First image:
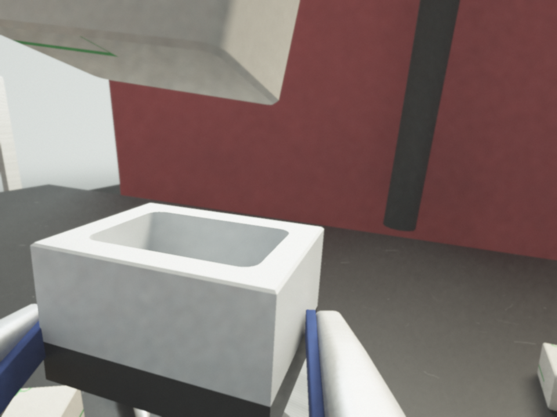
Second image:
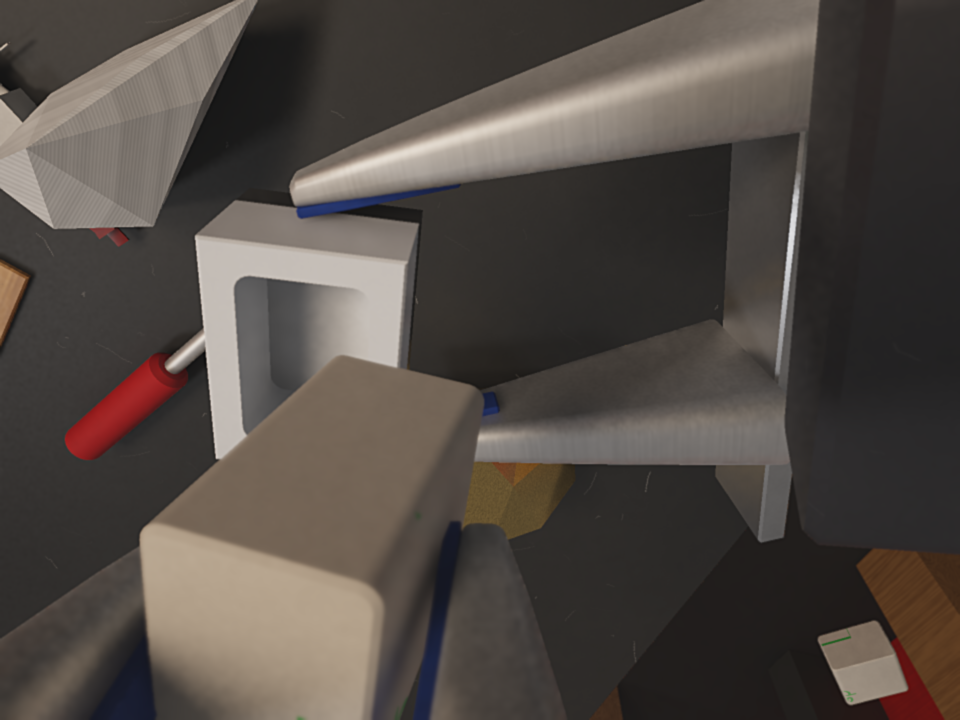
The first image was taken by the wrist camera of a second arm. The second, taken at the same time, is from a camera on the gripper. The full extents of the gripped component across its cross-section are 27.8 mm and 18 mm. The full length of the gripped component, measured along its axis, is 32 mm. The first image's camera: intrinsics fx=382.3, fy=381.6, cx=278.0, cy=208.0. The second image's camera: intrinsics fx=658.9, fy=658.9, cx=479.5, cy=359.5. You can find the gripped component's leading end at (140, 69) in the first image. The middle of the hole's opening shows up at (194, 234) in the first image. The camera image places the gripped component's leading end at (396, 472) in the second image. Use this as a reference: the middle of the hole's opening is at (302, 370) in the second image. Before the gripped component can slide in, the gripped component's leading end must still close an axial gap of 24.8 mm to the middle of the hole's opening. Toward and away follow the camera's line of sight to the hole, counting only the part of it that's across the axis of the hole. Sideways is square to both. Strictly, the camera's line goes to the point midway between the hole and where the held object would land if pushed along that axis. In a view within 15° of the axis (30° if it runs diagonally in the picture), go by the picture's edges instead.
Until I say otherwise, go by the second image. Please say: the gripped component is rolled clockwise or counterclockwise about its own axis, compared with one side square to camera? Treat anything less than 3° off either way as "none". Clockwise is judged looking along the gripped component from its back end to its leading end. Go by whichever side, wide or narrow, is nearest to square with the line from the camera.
Counterclockwise
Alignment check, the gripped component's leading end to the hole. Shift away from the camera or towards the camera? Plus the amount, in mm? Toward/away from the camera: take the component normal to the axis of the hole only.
Away, 7.0 mm
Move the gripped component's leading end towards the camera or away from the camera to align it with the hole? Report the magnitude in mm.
Away, 7.0 mm
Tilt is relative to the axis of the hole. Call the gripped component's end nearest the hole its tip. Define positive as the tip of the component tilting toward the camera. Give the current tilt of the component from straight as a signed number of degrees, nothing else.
-3
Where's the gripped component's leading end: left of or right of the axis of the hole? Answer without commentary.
Right
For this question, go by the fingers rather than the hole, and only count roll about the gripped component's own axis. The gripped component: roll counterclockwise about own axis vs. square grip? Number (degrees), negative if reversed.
-10
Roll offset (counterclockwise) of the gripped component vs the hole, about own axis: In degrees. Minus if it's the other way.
-1
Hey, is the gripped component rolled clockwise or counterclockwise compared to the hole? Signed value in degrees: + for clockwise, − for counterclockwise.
1
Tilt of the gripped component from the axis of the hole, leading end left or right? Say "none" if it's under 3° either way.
Right
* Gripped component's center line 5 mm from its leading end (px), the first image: (149, 23)
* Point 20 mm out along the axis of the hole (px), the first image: (194, 113)
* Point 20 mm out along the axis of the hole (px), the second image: (263, 452)
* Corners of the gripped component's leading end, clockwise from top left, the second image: (336, 355), (482, 390), (450, 578), (324, 542)
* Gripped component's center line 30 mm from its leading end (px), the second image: (267, 679)
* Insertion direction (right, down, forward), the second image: [0.01, -0.50, 0.86]
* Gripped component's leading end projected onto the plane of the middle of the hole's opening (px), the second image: (416, 365)
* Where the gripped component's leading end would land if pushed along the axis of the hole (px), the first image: (148, 276)
